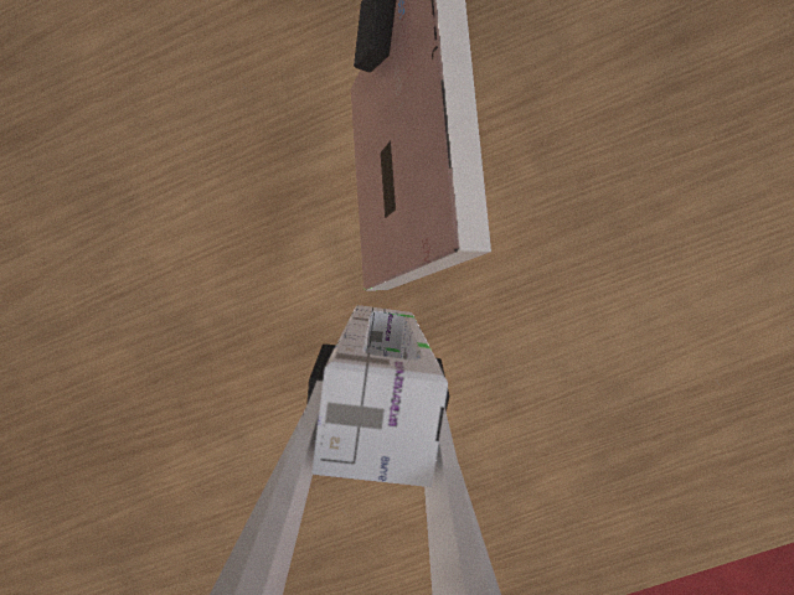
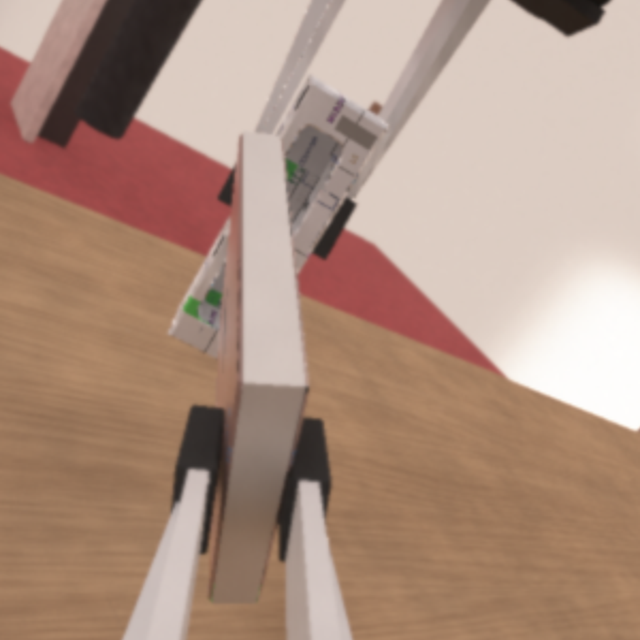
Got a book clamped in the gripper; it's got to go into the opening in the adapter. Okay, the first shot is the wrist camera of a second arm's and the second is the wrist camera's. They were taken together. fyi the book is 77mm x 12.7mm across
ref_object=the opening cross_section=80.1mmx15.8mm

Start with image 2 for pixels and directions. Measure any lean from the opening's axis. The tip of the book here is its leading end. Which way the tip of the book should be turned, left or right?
It should be turned to the right.

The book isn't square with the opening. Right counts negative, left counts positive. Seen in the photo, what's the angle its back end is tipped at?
-7°

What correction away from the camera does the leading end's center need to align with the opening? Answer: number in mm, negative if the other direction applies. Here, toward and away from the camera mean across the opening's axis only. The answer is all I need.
2

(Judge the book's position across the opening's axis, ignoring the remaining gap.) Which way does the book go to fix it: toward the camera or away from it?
Away from the camera, 2 mm.

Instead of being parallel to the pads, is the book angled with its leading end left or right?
left

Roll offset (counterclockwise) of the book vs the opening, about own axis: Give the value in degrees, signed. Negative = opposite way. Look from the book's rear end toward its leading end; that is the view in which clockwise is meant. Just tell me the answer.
22

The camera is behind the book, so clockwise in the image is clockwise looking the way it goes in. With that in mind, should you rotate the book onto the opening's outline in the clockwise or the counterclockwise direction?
Rotate it in the clockwise direction.

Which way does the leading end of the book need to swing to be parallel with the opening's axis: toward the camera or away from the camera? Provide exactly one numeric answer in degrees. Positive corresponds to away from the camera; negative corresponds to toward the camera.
16

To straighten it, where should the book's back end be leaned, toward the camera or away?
It should be leaned toward the camera.
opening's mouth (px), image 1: [390, 328]
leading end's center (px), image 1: [413, 275]
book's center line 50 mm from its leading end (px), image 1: [403, 148]
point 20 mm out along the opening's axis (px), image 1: [397, 276]
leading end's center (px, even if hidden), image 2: [247, 246]
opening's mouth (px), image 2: [266, 236]
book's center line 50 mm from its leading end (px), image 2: [248, 353]
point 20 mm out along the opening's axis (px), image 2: [264, 253]
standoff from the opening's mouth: 21 mm
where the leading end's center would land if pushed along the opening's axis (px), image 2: [251, 228]
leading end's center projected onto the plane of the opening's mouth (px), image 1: [405, 330]

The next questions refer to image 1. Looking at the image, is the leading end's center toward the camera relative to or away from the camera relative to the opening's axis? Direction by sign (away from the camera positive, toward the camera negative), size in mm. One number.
1

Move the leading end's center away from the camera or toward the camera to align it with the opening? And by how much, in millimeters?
toward, 1 mm

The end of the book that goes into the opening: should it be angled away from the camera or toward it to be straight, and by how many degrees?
Away from the camera, 12°

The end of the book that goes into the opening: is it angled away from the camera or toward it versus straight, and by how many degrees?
Toward the camera, 12°
